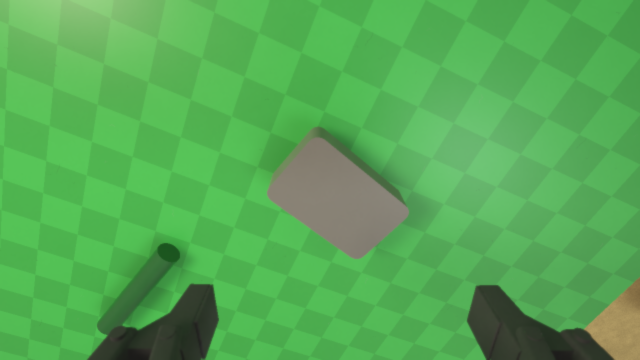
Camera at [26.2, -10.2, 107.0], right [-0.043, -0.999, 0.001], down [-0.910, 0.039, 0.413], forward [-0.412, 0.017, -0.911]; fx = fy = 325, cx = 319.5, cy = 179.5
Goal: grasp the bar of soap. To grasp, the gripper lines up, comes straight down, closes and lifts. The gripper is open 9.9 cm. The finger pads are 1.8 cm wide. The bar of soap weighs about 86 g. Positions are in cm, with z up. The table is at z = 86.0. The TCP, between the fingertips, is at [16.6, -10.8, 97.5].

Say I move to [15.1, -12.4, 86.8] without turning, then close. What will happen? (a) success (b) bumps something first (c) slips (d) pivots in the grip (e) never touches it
b

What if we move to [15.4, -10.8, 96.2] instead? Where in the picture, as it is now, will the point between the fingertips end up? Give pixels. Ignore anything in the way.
[342, 301]

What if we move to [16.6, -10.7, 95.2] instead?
[339, 265]

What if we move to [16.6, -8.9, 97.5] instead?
[296, 304]

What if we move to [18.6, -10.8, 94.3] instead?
[338, 216]

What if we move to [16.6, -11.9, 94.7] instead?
[364, 257]

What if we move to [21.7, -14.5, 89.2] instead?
[399, 118]

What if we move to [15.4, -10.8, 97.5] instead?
[344, 324]
